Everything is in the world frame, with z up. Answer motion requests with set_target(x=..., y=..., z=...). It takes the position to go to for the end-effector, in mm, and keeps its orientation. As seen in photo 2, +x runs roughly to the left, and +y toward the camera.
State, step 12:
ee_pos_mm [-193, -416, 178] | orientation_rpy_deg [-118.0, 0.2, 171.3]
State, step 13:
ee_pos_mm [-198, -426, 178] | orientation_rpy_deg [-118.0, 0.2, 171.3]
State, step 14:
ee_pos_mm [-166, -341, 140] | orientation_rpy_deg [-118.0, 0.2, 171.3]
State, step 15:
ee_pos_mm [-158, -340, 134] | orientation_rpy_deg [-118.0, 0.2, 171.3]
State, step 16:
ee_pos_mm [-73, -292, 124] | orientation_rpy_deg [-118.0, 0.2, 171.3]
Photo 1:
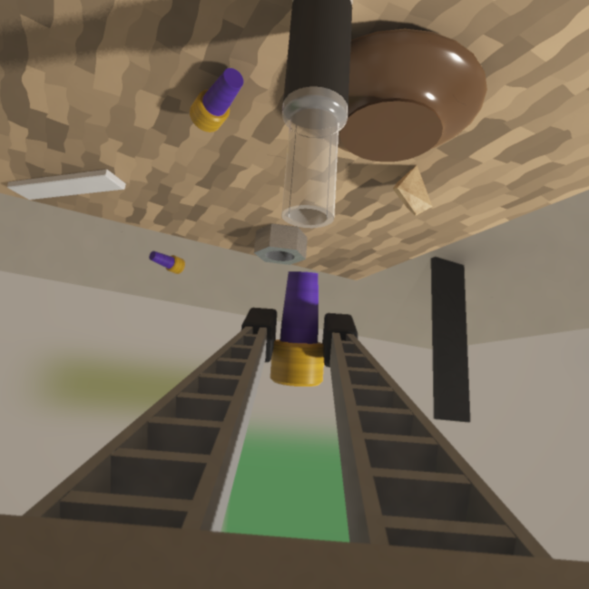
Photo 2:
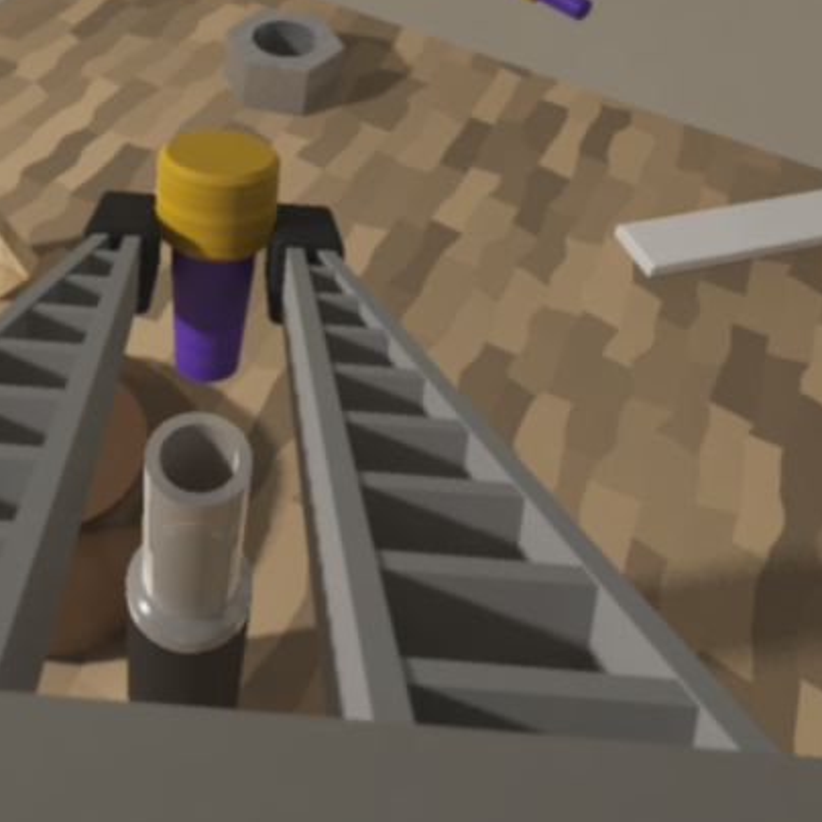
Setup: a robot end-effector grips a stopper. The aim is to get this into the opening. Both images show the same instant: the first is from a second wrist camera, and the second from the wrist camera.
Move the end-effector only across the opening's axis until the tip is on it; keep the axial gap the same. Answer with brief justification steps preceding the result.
Now at [-73, -292, 124]
Move by [1, 5, 0]
x: -73 + 1 = -72
y: -292 + 5 = -287
z: 124 + 0 = 124
=> set_target(x=-72, y=-287, z=124)
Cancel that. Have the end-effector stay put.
set_target(x=-73, y=-292, z=124)
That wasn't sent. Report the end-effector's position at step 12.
[-193, -416, 178]
